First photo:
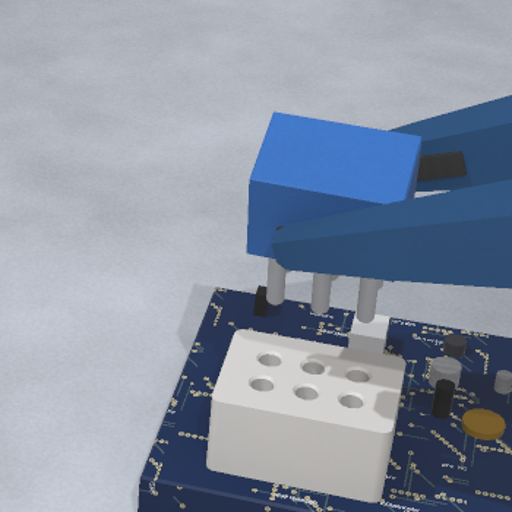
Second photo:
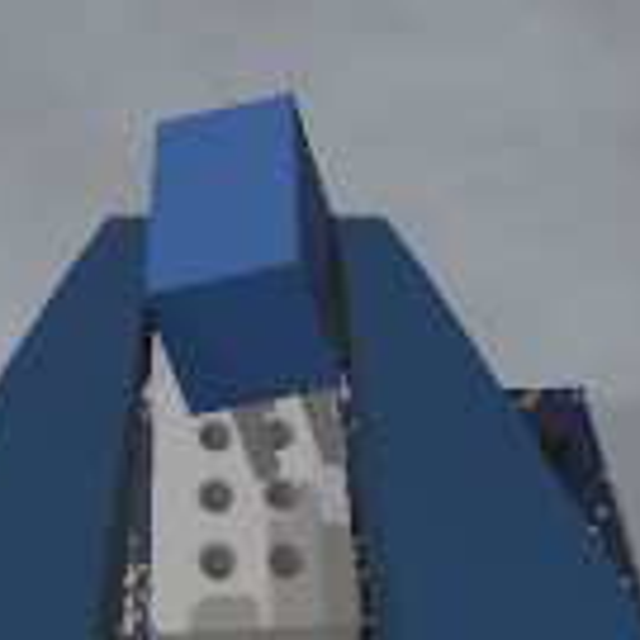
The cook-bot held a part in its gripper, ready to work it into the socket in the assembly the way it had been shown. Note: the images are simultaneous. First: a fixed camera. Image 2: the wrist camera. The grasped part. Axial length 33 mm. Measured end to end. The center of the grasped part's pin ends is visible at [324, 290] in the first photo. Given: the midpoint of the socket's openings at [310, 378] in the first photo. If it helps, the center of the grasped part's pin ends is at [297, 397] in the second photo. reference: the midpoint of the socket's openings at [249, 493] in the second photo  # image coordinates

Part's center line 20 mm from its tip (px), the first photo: [331, 212]
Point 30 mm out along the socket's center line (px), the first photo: [328, 236]
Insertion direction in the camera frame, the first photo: [0.00, 0.84, 0.54]
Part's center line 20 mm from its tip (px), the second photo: [252, 271]
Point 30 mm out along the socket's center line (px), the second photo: [249, 303]
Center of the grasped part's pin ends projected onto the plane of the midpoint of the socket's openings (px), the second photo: [296, 492]
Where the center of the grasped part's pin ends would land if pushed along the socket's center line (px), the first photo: [315, 361]
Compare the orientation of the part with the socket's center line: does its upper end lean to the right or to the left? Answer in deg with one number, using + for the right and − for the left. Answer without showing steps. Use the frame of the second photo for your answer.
-16
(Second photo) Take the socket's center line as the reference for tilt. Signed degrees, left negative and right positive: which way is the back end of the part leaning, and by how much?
-16°
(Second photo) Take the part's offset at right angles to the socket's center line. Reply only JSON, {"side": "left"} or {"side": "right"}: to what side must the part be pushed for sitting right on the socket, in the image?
{"side": "left"}
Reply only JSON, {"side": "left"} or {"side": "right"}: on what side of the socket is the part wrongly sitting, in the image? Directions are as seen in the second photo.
{"side": "right"}
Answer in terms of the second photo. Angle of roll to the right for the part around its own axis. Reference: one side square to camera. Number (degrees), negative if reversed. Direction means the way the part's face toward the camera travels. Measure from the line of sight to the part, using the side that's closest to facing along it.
-15
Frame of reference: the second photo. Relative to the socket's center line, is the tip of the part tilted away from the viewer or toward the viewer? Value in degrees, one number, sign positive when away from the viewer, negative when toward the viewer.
1
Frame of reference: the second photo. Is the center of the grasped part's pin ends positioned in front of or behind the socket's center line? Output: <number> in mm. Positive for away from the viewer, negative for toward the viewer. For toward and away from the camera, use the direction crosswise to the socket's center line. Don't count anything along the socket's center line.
0
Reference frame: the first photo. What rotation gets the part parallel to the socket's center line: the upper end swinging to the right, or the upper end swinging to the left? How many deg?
1° right
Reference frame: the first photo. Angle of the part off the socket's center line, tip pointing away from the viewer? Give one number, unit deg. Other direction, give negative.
15
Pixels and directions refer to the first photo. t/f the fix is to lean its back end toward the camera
false
